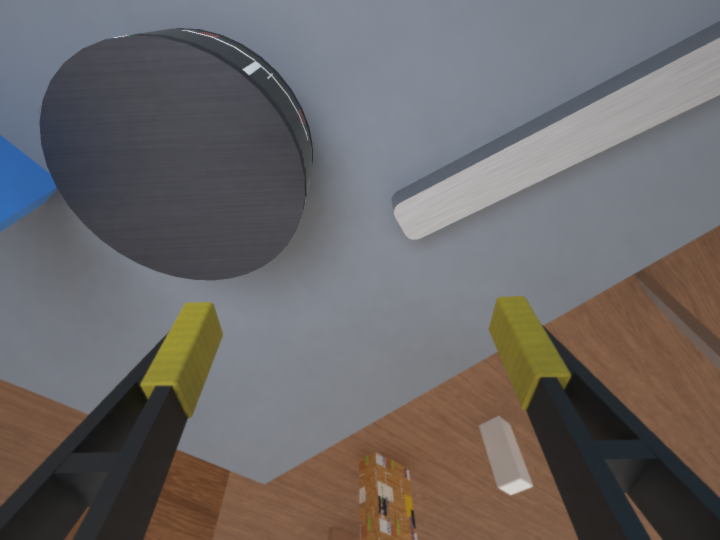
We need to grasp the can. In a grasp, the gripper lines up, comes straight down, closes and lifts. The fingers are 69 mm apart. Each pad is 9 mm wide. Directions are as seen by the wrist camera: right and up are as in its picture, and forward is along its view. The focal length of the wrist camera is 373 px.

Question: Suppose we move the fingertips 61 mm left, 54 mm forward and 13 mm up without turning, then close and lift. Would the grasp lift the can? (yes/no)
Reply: no

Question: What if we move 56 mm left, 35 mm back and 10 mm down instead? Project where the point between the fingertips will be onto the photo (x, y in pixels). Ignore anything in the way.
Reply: [6, 404]

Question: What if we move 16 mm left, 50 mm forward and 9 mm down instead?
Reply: [316, 323]
